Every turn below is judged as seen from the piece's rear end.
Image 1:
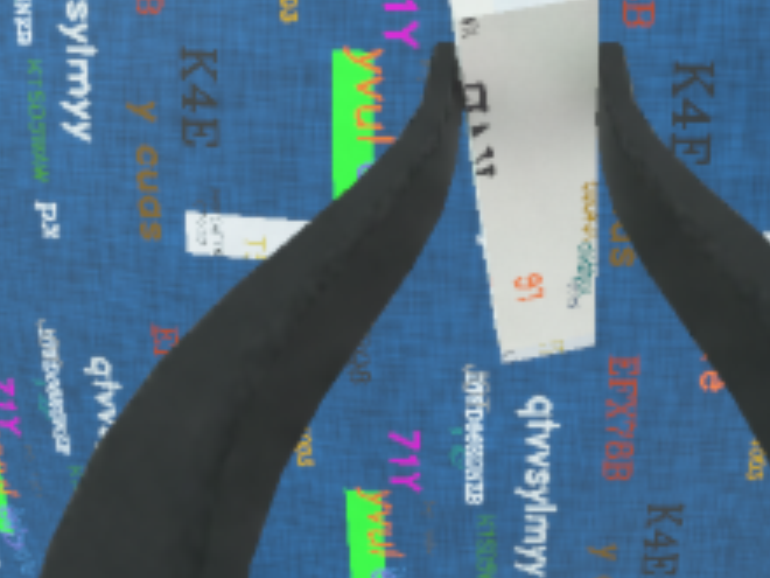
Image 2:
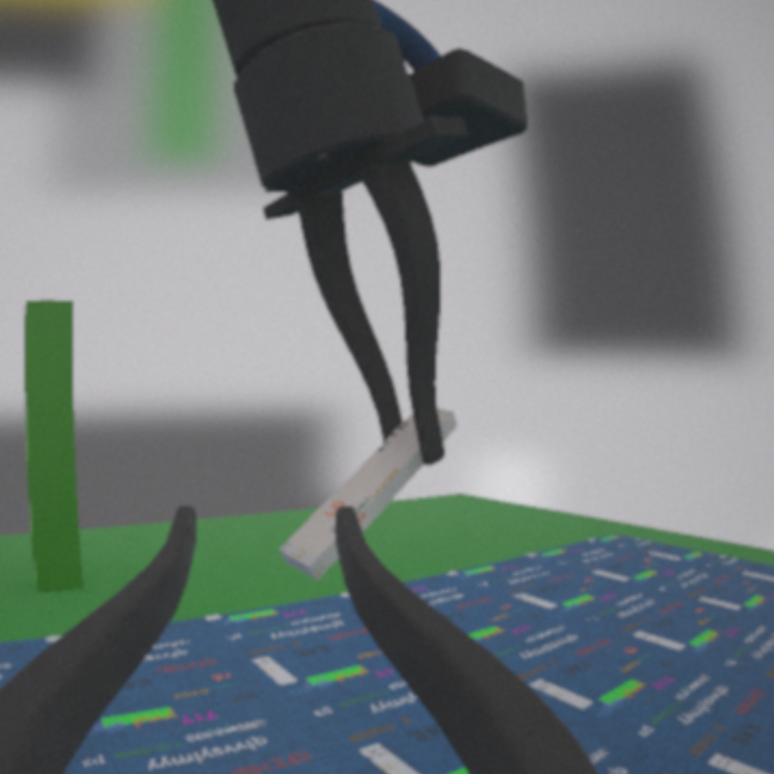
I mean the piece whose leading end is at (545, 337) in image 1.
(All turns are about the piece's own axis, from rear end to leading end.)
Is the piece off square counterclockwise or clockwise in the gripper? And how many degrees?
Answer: 12 degrees counterclockwise
